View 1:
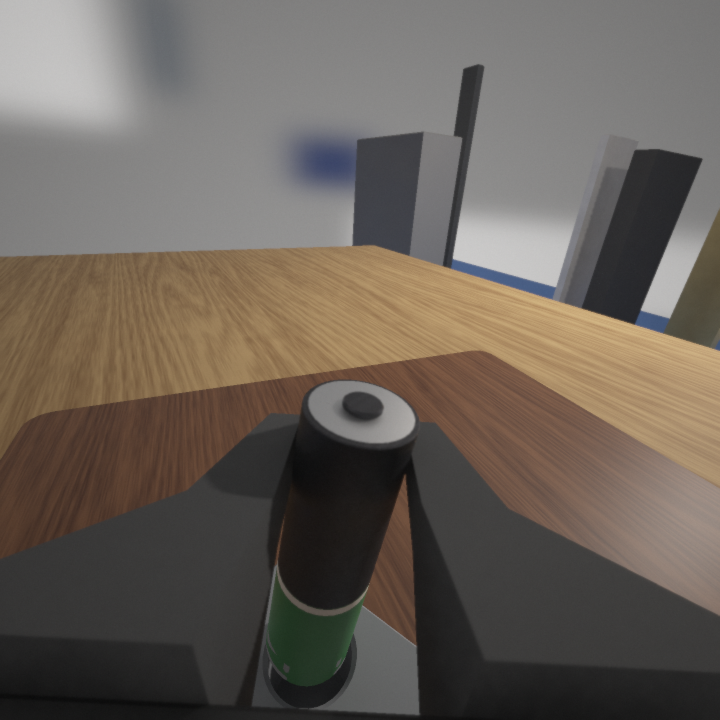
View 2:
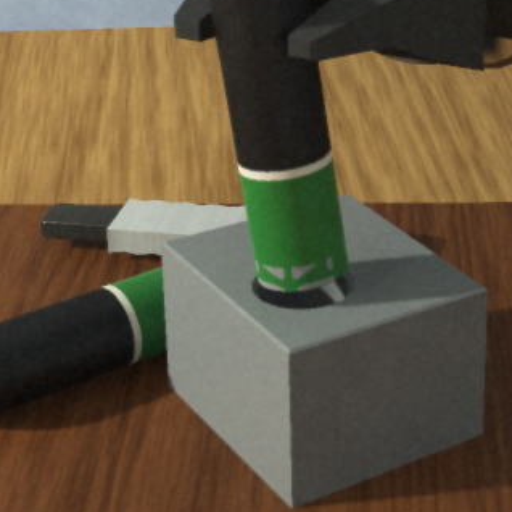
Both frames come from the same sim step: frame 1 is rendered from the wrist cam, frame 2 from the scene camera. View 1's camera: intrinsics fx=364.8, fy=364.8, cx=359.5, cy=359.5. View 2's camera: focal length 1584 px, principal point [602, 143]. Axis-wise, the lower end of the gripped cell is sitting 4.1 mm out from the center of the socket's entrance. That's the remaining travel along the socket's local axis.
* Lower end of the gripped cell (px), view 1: [308, 636]
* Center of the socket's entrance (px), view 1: [310, 652]
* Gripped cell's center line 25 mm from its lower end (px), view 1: [323, 573]
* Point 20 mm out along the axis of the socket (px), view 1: [310, 605]
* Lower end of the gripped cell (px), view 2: [303, 272]
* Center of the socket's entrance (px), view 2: [303, 284]
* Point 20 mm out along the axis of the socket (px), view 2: [302, 206]
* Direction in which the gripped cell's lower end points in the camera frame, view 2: [0.08, 0.93, 0.37]
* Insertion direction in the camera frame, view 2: [-0.06, 0.92, 0.39]
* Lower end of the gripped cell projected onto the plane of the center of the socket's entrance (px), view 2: [303, 287]
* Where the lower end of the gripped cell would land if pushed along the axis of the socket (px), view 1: [308, 645]
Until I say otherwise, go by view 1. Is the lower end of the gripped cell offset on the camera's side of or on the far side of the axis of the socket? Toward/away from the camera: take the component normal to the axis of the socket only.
Far side
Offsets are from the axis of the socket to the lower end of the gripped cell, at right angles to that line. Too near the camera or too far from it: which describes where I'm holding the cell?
Too far from it.
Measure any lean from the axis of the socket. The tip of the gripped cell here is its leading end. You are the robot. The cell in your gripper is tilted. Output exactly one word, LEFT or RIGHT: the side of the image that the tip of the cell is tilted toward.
LEFT
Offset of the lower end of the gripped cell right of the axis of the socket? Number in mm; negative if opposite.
-1
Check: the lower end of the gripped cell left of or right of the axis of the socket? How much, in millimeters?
1 mm left
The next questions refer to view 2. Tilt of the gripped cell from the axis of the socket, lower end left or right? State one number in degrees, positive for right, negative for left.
7
